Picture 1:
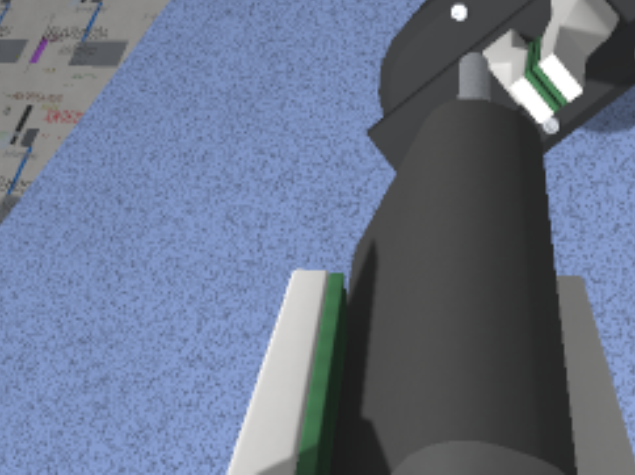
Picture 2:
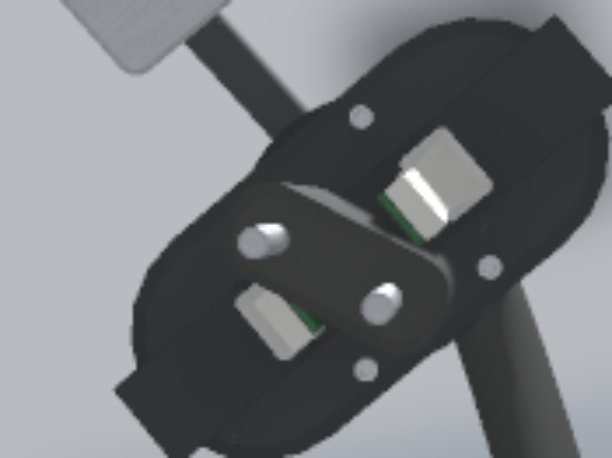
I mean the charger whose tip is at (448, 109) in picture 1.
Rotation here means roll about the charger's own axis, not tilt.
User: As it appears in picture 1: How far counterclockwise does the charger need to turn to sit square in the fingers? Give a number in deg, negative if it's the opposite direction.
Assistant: 23

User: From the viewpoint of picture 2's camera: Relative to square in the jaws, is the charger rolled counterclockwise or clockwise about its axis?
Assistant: counterclockwise

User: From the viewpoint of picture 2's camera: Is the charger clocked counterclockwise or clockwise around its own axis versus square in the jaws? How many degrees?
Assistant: counterclockwise, 23 degrees
